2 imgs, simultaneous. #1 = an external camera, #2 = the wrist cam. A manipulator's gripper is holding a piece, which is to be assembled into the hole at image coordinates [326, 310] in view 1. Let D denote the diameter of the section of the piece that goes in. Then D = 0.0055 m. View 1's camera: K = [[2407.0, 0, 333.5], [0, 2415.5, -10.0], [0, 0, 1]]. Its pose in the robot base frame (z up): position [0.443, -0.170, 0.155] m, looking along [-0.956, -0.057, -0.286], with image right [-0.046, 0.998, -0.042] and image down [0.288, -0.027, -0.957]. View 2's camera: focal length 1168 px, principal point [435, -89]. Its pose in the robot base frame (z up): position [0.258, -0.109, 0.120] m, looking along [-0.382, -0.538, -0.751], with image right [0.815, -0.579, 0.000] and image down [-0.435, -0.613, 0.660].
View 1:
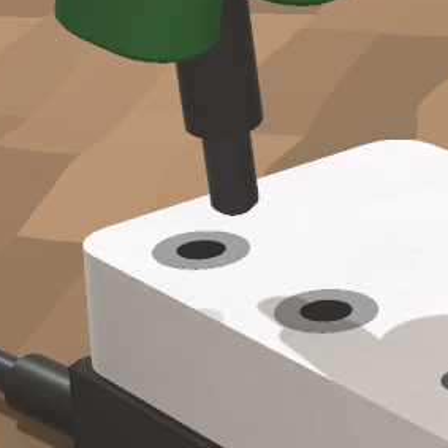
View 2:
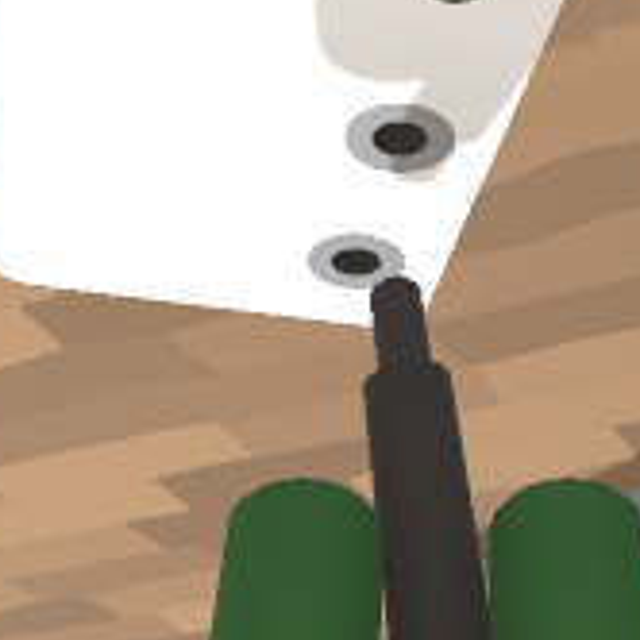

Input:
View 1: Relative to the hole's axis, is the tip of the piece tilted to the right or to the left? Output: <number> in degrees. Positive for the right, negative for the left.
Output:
4
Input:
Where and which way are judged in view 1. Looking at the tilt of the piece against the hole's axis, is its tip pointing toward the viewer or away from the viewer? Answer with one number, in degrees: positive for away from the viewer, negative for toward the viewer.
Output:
7
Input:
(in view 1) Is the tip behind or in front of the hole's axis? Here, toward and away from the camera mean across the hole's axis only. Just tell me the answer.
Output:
behind
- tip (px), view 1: [235, 207]
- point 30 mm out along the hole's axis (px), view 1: [314, 52]
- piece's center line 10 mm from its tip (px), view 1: [225, 128]
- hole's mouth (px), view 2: [400, 138]
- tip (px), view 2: [394, 286]
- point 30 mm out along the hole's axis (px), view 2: [391, 423]
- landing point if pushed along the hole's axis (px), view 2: [396, 211]
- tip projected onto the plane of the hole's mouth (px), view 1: [240, 283]
